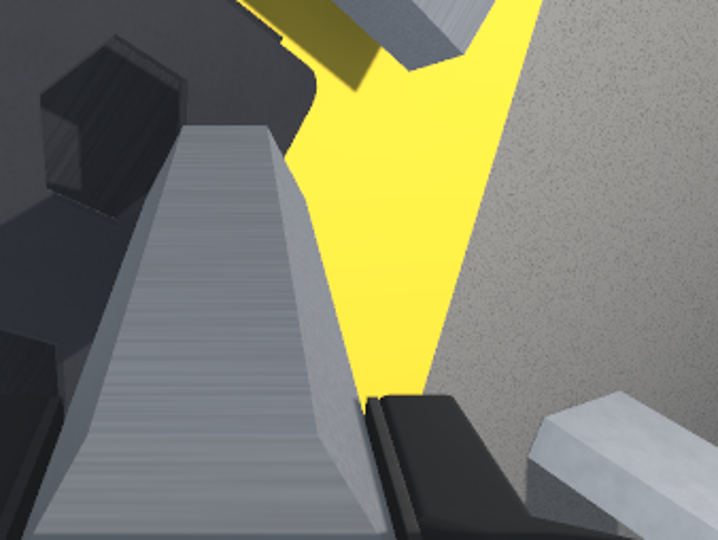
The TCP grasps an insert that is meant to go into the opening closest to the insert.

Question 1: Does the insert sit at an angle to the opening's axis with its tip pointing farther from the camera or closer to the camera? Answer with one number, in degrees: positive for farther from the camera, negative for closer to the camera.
32
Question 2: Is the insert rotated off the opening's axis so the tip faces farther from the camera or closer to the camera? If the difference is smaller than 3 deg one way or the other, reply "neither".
Farther
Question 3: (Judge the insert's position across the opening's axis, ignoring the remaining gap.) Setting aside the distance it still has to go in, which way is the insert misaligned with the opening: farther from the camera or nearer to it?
Farther
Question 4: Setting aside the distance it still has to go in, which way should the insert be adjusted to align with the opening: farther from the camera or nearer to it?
Nearer
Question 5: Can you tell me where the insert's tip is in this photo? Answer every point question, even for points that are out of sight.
(225, 199)
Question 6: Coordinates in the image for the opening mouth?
(117, 137)
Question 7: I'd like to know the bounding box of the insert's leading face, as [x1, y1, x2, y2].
[149, 125, 301, 267]
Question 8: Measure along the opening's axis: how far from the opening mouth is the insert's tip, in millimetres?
16.7 mm
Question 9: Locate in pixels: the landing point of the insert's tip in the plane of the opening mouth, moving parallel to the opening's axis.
(185, 174)
